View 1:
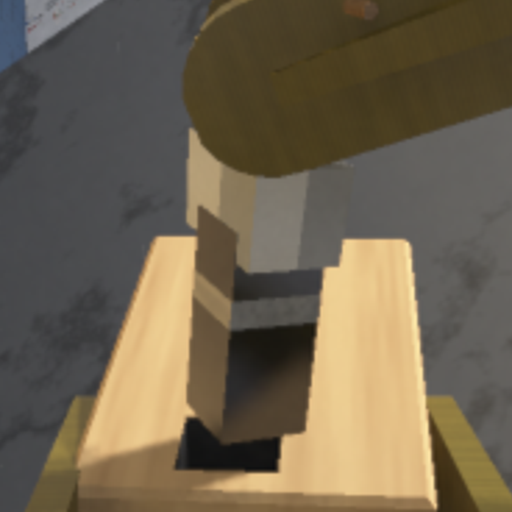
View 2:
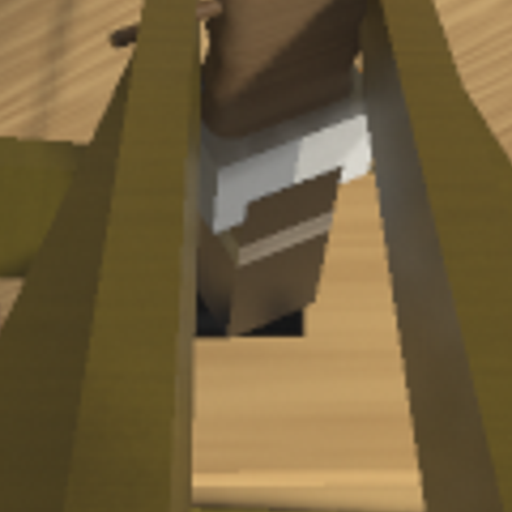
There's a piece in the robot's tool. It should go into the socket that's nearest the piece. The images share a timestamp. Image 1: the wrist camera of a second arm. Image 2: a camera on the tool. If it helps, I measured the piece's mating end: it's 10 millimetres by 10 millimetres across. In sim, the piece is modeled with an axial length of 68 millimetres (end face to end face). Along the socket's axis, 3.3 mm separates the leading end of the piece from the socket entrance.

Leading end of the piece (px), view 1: (244, 419)
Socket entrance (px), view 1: (230, 443)
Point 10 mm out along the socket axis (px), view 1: (228, 364)
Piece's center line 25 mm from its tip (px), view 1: (264, 197)
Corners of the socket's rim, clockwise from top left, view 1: (185, 416), (284, 419), (278, 473), (173, 469)
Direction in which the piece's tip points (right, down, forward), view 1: [-0.07, 0.88, 0.47]
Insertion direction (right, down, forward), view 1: [0.02, 0.84, 0.54]
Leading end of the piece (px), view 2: (247, 285)
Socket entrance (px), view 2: (248, 292)
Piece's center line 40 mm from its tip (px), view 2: (287, 20)
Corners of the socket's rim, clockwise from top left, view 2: (192, 250), (301, 249), (305, 337), (192, 338)
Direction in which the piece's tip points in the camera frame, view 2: [-0.07, 0.66, 0.75]
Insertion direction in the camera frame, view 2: [0.02, 0.72, 0.69]
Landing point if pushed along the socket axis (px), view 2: (247, 305)
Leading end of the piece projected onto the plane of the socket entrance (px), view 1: (244, 444)
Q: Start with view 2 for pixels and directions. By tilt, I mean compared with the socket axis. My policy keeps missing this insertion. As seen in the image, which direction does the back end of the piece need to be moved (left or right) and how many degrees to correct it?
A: Left, 5.1 degrees
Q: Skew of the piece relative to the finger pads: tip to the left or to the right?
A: Left
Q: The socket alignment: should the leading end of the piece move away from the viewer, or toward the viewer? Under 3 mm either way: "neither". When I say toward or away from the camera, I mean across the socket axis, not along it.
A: neither
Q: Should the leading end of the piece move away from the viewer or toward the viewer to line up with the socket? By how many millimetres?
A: Away, 1.6 mm
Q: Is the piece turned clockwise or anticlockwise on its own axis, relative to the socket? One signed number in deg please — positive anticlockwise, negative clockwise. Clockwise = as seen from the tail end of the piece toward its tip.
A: 28.0
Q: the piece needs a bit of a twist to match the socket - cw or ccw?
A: cw
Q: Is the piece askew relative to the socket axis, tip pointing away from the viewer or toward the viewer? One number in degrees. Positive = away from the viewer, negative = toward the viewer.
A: 4.8
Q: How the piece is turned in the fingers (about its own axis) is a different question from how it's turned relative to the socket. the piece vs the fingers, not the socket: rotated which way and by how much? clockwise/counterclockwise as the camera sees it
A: counterclockwise, 27.8°
